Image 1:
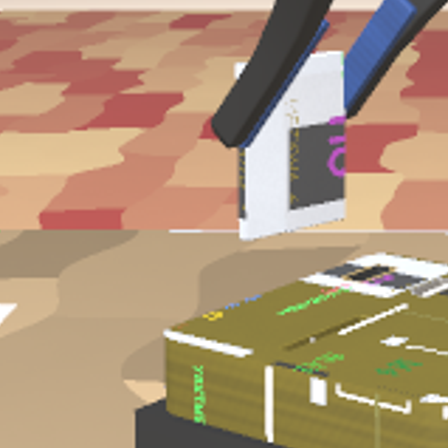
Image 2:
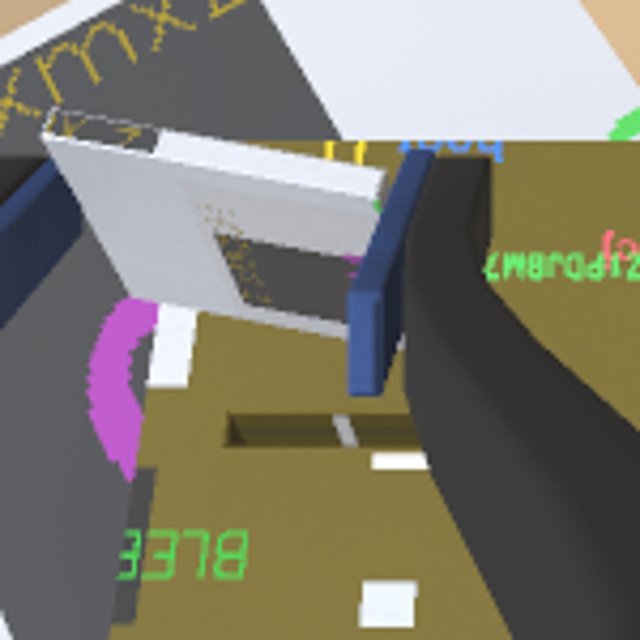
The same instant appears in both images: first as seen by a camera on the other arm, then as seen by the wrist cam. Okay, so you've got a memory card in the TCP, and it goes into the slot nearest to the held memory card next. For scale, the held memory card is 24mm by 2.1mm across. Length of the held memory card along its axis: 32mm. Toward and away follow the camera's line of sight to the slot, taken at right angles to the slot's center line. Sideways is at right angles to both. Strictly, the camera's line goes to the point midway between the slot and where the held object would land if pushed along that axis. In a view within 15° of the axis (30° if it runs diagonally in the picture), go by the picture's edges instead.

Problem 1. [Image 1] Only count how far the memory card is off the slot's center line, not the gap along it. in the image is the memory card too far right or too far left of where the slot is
too far left
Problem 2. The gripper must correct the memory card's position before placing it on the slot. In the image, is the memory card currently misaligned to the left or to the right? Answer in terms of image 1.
To the left
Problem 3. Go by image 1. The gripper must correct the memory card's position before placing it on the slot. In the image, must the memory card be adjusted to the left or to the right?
To the right
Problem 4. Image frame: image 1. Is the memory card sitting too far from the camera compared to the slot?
No
